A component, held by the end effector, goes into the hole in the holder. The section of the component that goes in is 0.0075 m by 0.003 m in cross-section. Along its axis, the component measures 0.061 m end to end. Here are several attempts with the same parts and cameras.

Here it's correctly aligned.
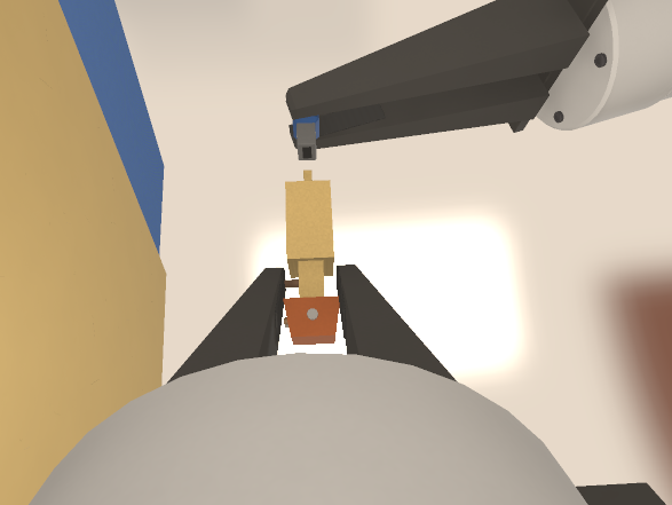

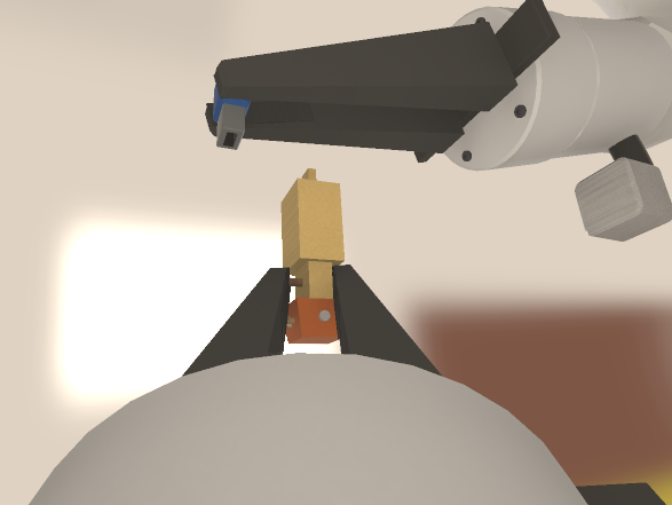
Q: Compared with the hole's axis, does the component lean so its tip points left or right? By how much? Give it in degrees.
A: 0°
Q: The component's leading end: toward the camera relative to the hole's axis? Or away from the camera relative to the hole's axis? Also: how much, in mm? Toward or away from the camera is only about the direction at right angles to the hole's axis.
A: 20.0 mm away
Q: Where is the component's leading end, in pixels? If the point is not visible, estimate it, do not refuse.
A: [308, 173]
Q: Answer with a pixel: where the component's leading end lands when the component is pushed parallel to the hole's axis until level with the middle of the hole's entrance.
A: [308, 172]
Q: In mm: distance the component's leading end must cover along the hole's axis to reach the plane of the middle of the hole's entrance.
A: 0.3 mm

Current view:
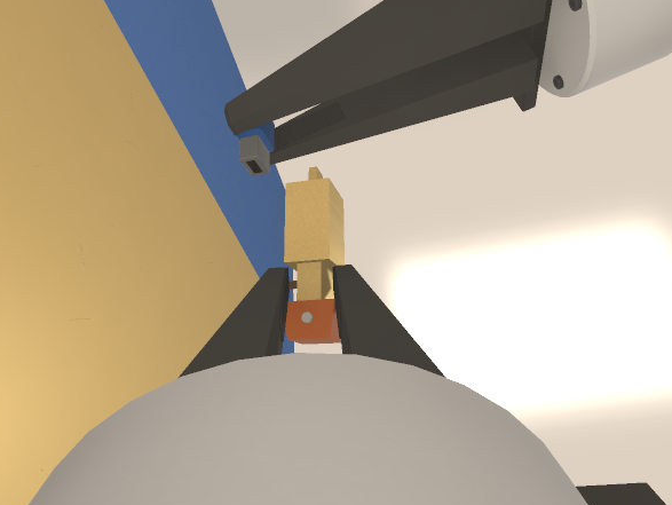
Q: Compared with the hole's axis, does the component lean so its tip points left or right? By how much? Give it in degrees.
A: 0°
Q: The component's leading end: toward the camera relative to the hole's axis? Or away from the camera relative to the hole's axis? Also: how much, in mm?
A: 0.8 mm away
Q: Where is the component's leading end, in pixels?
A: [315, 171]
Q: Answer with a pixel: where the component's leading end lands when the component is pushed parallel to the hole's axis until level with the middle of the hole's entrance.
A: [315, 169]
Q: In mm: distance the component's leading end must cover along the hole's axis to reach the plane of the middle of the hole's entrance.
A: 0.7 mm

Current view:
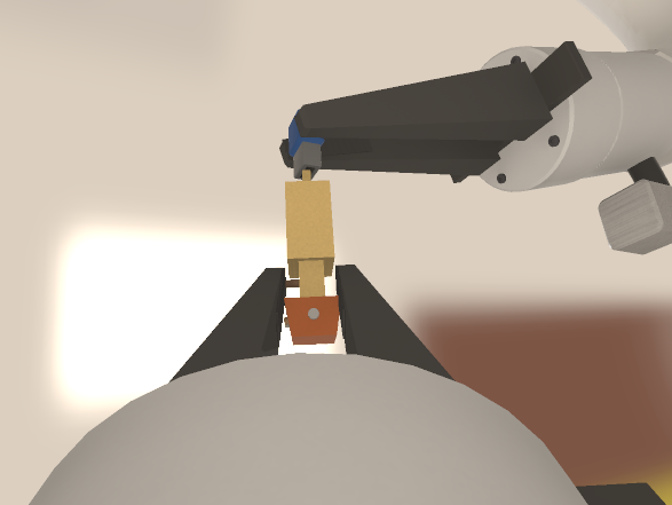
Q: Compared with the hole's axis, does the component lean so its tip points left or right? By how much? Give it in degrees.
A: 0°
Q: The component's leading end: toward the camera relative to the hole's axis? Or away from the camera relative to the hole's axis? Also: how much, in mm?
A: 1.5 mm away
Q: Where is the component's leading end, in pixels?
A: [306, 175]
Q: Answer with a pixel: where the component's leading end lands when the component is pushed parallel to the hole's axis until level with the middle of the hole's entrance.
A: [306, 174]
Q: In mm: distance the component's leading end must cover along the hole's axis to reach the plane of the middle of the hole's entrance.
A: 0.2 mm

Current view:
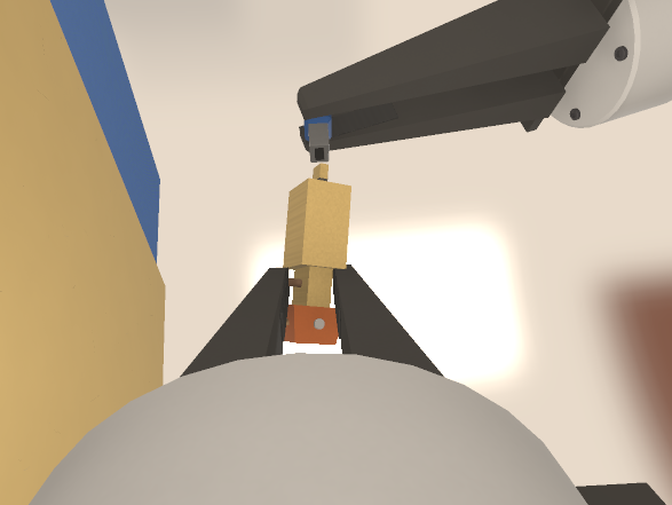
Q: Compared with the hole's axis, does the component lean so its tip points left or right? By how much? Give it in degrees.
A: 8° right
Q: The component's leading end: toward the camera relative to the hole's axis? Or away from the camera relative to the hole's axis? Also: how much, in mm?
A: 2.6 mm toward
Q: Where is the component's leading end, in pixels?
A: [320, 166]
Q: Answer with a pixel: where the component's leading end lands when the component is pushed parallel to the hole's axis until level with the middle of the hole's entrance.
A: [319, 150]
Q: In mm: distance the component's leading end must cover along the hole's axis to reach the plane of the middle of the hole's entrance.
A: 6.7 mm
